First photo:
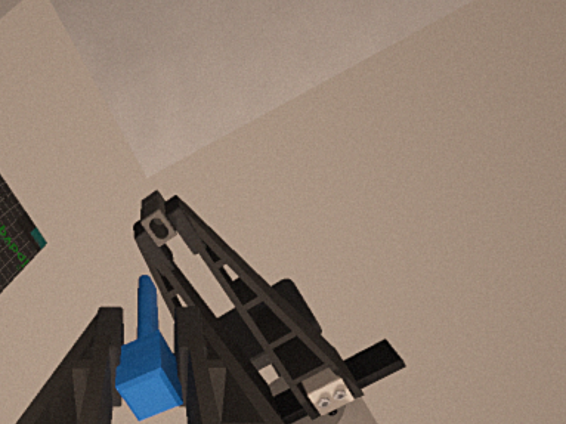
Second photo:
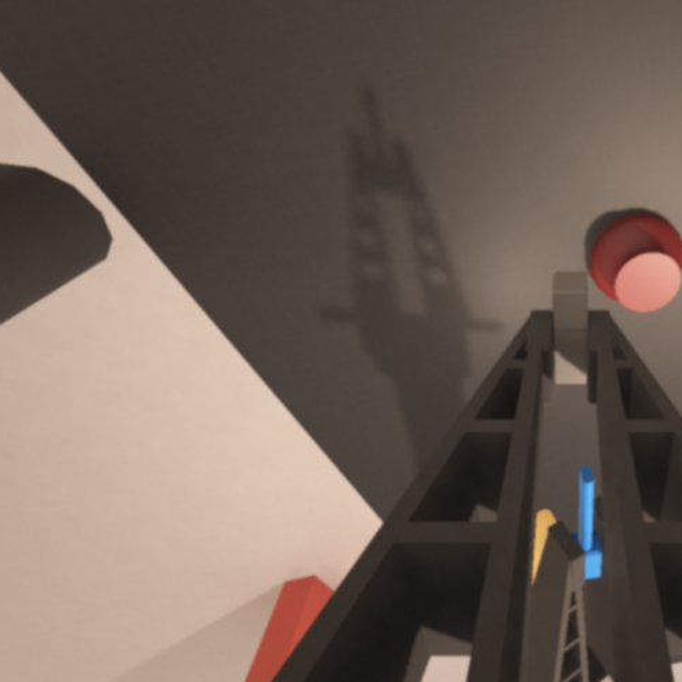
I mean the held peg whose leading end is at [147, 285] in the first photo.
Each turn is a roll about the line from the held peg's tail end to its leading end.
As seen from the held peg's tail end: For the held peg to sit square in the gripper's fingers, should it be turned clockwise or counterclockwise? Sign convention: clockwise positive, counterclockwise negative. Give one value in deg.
27

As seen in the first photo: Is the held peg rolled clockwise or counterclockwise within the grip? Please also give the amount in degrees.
27 deg counterclockwise

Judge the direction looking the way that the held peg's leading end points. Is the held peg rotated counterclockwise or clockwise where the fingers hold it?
Counterclockwise

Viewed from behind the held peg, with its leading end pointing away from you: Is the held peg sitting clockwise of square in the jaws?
No

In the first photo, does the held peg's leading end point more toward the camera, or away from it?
Away
